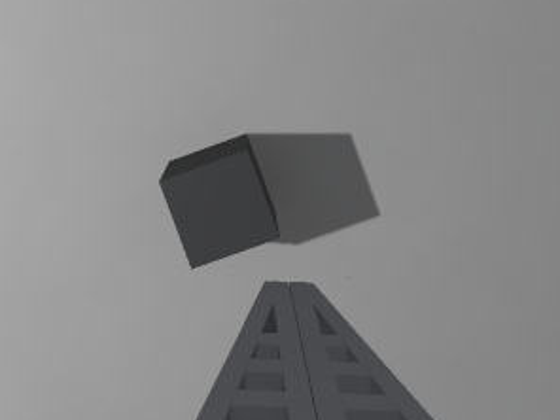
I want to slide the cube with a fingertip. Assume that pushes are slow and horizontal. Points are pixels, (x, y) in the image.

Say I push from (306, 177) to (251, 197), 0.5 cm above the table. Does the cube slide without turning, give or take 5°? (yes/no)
no
